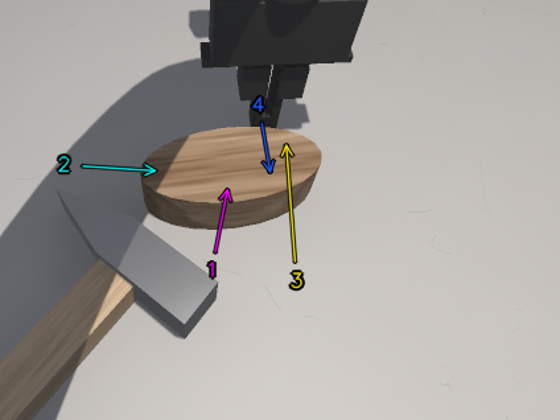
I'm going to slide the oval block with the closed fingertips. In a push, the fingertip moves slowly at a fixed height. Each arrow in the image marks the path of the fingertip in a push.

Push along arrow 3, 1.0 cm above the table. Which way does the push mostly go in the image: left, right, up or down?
up

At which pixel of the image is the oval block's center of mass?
(229, 177)

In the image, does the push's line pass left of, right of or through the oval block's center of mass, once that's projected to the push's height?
Right of it

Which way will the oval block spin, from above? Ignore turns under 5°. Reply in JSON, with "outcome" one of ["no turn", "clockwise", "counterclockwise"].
{"outcome": "counterclockwise"}
